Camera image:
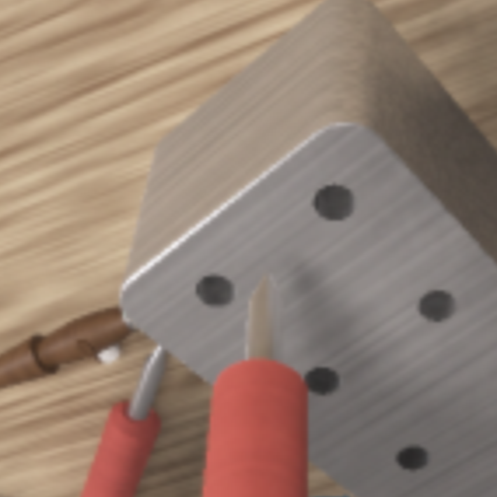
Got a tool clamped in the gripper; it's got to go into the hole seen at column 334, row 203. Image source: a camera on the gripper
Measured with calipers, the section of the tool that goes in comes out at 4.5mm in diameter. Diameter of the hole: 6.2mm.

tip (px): [267, 273]
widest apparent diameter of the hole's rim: 42 px
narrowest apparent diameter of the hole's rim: 36 px
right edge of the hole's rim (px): [355, 204]
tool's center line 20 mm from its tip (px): [262, 372]
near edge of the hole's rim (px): [336, 184]
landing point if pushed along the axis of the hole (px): [273, 204]
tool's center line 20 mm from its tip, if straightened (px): [258, 372]
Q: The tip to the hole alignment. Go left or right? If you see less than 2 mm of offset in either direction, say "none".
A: right
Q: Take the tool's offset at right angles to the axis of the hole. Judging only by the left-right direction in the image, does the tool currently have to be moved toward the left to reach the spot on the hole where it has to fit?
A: No
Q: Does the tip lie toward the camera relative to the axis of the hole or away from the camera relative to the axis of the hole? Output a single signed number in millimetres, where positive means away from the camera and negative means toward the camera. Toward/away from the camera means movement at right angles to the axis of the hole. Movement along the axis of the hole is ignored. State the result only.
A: +1
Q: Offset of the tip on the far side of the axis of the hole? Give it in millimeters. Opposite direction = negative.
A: +1
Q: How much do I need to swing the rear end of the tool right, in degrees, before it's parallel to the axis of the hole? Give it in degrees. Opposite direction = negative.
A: -1
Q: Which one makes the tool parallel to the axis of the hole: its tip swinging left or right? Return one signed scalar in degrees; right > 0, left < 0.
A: +1
